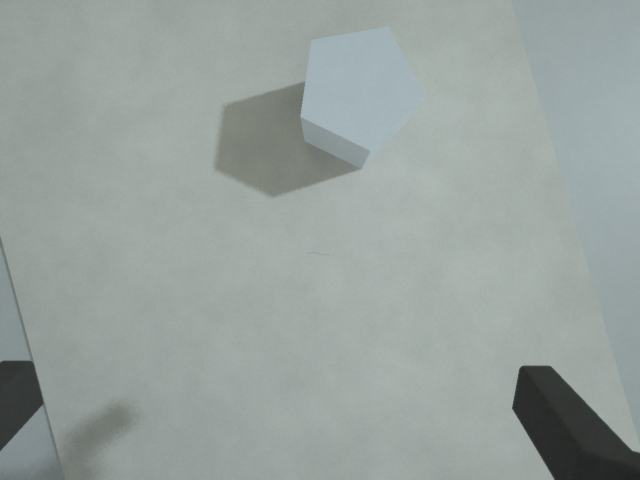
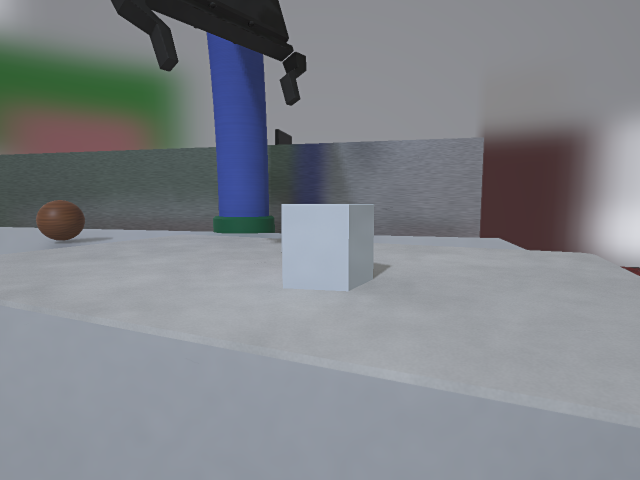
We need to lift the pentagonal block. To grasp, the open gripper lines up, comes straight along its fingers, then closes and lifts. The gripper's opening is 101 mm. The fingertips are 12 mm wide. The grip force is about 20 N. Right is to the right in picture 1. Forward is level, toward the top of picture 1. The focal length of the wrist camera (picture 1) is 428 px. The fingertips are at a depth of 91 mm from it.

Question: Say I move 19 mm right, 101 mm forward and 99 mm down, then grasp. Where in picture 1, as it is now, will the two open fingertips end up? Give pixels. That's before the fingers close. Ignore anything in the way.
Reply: [230, 85] and [456, 86]

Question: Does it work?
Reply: Yes.
